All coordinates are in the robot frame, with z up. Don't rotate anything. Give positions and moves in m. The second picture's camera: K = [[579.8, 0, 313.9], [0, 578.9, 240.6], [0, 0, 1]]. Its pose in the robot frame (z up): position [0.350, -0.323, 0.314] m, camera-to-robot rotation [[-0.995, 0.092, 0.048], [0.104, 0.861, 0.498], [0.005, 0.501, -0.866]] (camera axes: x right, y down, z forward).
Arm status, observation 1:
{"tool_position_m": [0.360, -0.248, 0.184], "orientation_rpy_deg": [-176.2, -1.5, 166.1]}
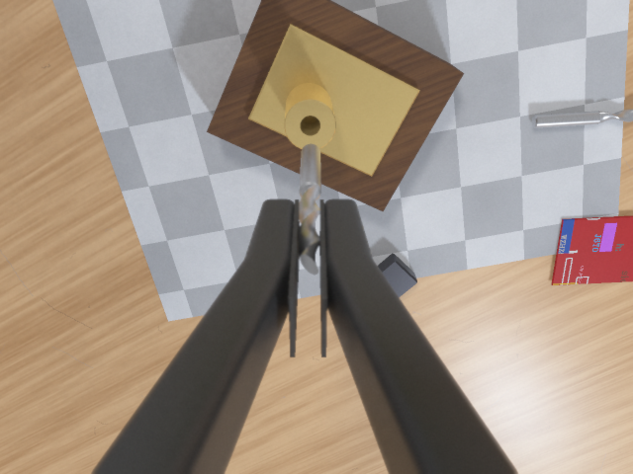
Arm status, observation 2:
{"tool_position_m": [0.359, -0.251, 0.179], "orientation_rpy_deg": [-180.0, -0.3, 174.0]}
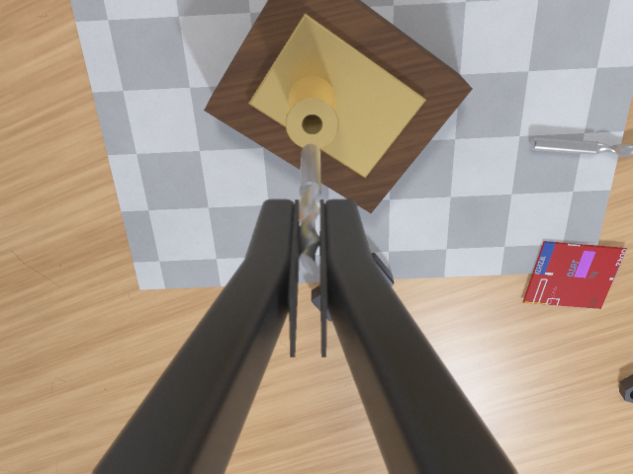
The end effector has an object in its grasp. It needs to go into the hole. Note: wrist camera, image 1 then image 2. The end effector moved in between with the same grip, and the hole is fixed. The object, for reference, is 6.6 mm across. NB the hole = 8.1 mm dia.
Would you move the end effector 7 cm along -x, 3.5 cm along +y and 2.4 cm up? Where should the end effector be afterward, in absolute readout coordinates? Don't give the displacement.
[0.289, -0.216, 0.203]
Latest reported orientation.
[-180.0, -0.3, 174.0]
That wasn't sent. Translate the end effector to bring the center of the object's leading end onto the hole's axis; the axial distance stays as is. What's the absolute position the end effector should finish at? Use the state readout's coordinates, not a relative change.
[0.358, -0.251, 0.179]
